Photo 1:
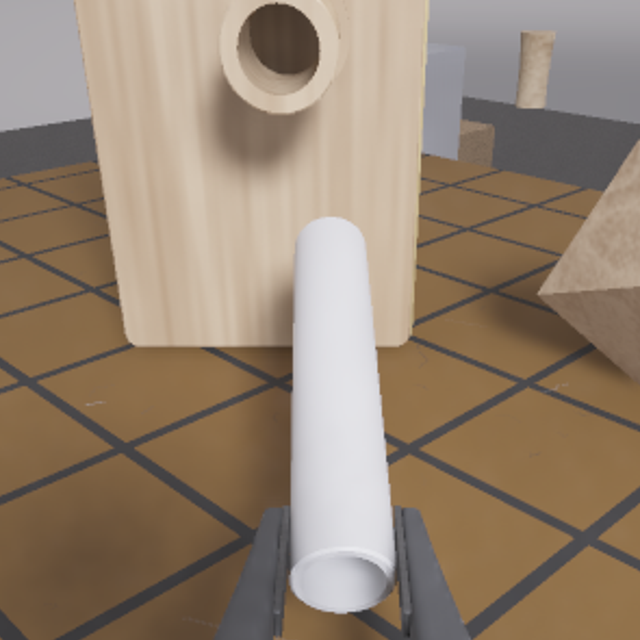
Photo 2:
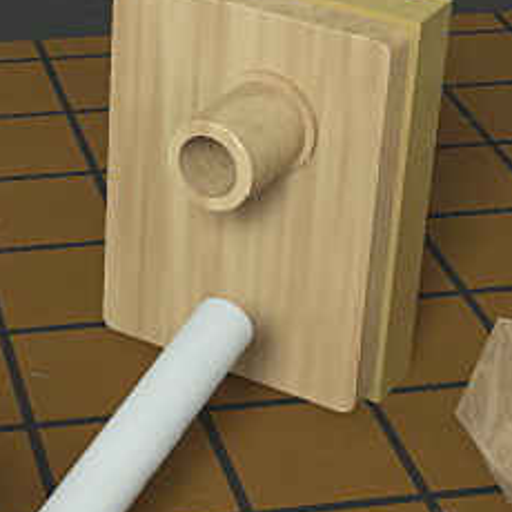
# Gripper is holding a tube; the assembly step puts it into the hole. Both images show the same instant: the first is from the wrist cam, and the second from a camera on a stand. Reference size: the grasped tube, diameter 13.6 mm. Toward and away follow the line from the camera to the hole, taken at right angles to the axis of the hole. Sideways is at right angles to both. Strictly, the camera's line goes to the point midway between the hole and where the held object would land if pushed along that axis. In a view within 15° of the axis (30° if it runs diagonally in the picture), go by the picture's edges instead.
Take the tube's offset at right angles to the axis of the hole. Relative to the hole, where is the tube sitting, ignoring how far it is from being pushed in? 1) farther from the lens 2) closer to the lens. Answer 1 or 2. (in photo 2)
1
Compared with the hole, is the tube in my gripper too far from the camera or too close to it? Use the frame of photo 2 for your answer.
It's too far from the camera.
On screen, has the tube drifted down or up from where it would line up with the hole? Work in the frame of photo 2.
Down
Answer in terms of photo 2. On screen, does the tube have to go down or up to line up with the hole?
Up
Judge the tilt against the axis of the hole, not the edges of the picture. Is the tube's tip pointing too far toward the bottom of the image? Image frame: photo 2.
No
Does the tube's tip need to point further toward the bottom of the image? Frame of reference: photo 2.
Yes
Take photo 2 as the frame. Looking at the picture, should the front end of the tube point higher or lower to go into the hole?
lower
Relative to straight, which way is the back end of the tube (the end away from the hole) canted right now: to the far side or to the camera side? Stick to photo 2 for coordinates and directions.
Far side
